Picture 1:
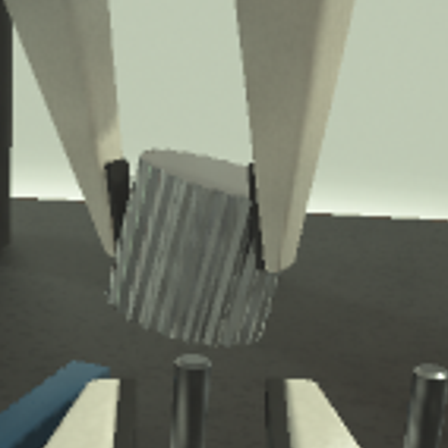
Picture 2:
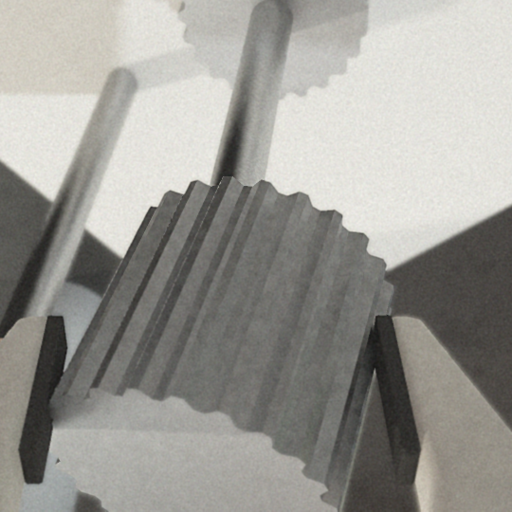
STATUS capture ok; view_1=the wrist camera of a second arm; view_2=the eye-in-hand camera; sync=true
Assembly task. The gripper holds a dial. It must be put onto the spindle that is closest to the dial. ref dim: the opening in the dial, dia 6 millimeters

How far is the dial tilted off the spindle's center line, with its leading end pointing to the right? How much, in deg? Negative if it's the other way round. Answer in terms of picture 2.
9

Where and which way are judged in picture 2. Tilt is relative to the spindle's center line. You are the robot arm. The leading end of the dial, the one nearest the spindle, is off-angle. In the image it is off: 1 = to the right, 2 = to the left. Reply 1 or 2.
1

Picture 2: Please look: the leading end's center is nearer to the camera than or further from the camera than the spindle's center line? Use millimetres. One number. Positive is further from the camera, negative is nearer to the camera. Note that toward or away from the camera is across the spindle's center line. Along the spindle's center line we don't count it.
1.3

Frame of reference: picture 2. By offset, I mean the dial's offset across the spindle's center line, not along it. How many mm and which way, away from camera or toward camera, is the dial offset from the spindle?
1.3 mm away from the camera.

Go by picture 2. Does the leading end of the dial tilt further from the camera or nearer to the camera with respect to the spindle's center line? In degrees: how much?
nearer, 7°

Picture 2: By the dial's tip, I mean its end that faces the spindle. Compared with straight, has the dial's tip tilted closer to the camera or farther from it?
Closer to the camera.

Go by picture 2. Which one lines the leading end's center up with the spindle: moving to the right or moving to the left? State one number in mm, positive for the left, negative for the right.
4.2

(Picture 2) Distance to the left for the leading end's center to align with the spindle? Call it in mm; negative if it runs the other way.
4.2
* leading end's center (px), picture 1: (184, 312)
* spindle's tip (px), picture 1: (193, 358)
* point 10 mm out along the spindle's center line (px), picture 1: (197, 298)
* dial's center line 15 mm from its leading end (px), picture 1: (208, 224)
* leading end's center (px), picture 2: (262, 275)
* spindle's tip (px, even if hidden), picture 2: (230, 215)
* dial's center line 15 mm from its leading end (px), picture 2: (214, 401)
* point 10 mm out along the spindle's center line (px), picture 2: (216, 284)
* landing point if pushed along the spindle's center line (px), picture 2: (269, 232)
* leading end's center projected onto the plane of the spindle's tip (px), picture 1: (182, 349)

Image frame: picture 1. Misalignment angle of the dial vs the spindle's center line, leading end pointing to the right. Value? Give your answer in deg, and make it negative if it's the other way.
-11

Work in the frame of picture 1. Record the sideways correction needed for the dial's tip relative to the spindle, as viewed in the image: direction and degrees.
Right, 11°

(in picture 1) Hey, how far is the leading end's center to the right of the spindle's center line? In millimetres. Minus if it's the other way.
-1.9

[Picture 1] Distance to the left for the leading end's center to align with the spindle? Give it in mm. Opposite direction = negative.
-1.9
